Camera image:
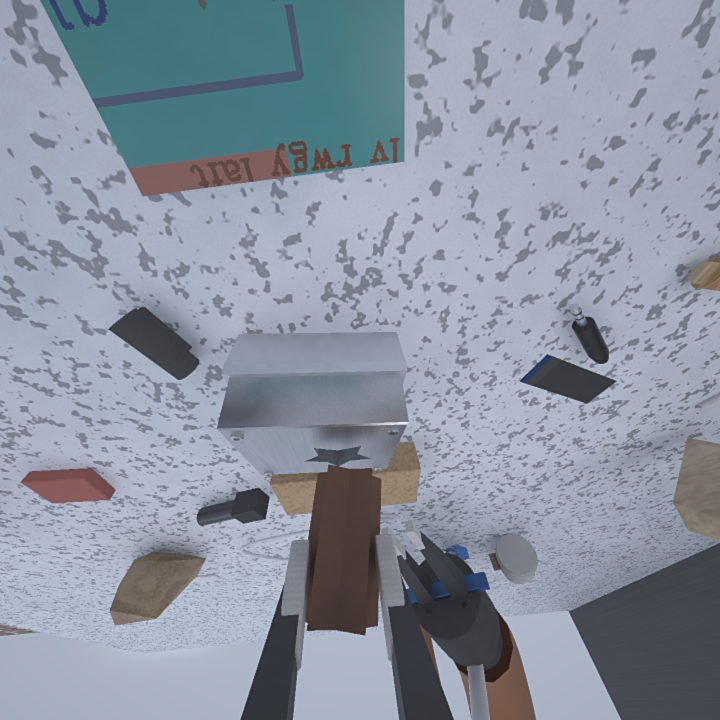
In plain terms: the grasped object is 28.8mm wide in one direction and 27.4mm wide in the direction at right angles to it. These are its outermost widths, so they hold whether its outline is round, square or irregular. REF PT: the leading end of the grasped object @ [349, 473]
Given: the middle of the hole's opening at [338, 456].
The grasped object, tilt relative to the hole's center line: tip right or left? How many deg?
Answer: right, 7°
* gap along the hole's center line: 9 mm
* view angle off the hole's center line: 74°
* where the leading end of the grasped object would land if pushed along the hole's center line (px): [349, 453]
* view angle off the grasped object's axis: 77°
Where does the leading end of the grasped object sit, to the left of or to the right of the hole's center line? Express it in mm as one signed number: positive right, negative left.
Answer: 5
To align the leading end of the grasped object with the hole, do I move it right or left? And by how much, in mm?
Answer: left, 5 mm
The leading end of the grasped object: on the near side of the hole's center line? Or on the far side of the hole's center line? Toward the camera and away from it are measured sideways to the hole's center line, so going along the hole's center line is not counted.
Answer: near side
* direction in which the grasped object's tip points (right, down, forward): [0.07, -0.81, 0.58]
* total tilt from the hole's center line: 7°
